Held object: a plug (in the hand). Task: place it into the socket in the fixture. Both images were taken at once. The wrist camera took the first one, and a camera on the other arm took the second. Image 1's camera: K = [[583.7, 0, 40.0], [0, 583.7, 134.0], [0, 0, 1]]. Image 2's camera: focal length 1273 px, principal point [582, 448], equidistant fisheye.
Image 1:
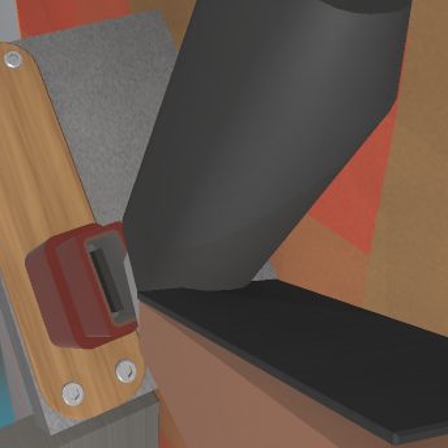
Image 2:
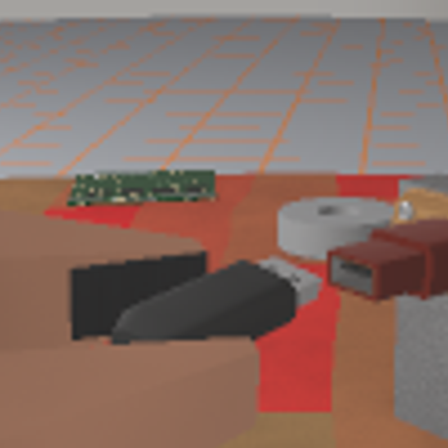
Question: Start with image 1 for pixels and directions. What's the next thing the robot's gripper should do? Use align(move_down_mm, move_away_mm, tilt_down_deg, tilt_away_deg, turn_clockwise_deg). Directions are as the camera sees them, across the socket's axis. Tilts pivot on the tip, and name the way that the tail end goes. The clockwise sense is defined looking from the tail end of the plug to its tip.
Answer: align(-4.2, 0.3, 20, 4, -15)
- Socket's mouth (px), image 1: [115, 277]
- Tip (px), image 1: [149, 301]
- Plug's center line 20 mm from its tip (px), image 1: [189, 226]
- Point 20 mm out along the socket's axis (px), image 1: [169, 261]
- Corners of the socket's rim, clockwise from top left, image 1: [85, 242], [115, 231], [146, 312], [115, 324]
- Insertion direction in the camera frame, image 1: [-0.20, 0.32, 0.93]
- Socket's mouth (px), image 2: [352, 275]
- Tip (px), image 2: [295, 276]
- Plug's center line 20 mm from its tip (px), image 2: [240, 302]
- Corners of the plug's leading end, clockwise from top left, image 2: [273, 255], [323, 278], [317, 298], [268, 275]
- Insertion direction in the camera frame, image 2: [0.63, -0.27, 0.72]
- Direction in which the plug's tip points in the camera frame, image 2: [0.32, -0.35, 0.88]
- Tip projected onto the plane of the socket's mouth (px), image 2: [339, 266]
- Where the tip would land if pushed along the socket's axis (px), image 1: [120, 305]
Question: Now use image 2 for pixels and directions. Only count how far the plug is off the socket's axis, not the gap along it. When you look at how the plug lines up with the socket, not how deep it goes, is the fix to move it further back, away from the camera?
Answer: No
